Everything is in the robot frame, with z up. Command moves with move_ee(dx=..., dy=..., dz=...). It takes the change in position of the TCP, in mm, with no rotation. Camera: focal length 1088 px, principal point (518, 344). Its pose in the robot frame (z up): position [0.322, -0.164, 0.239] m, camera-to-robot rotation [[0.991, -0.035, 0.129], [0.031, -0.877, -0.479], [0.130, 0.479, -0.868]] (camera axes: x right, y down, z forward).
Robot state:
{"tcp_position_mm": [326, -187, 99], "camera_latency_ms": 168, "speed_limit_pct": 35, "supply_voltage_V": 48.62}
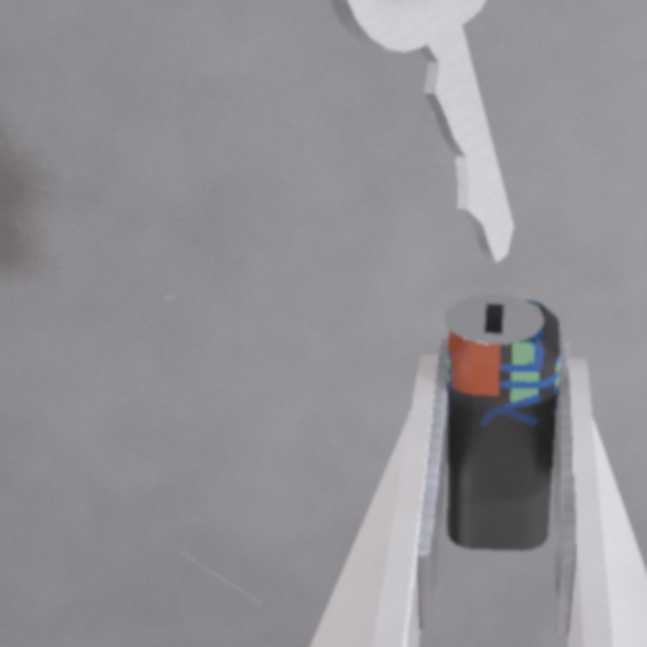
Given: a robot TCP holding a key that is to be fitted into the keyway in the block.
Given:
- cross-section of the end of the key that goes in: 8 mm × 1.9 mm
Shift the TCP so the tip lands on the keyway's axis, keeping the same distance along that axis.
move_ee(dx=0, dy=0, dz=3)
